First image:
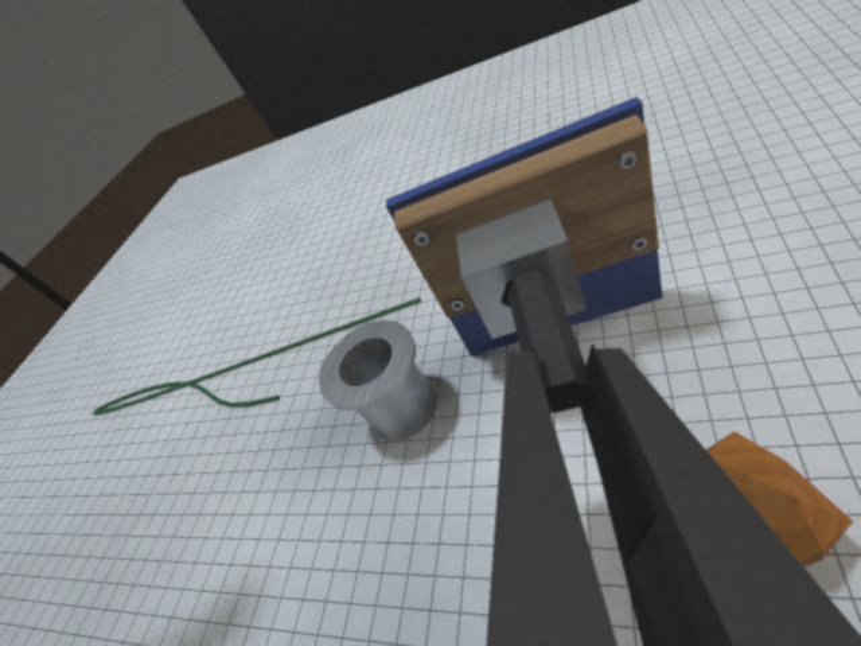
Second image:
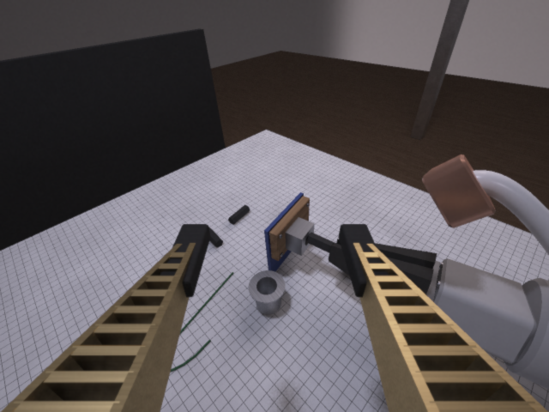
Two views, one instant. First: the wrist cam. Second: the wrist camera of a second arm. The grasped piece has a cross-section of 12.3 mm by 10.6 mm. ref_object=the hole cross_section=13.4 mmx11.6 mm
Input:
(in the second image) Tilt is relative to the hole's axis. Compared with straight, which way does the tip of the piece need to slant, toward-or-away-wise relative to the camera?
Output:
Away from the camera
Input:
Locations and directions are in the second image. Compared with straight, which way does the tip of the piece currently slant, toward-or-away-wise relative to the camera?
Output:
Toward the camera
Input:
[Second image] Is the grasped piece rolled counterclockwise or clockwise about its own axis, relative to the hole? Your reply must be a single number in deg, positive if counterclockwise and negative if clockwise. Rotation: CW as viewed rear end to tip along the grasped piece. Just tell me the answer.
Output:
-1.7
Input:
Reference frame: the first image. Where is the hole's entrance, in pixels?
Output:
[526, 294]
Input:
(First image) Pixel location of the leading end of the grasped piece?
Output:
[531, 287]
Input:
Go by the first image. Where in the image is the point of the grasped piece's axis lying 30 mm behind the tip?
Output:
[561, 387]
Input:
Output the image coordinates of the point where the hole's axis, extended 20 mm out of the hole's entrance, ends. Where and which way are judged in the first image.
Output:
[542, 353]
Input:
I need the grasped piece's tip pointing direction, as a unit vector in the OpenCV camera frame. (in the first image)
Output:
[-0.07, -0.74, 0.67]
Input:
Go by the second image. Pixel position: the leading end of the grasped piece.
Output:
[309, 237]
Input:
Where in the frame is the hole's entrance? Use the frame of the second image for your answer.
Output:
[308, 239]
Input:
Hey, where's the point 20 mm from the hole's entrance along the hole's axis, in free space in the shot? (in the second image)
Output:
[326, 247]
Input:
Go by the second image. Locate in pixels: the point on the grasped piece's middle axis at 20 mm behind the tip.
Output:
[327, 245]
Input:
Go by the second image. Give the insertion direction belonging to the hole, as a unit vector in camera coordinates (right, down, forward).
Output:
[-0.83, -0.33, 0.46]
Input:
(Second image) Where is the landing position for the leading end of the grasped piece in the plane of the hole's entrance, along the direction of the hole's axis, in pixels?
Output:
[308, 237]
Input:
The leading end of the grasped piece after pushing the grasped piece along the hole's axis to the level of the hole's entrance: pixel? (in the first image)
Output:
[530, 286]
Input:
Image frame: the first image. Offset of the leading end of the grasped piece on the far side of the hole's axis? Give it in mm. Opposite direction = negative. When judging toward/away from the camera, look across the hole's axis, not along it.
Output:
-2.2
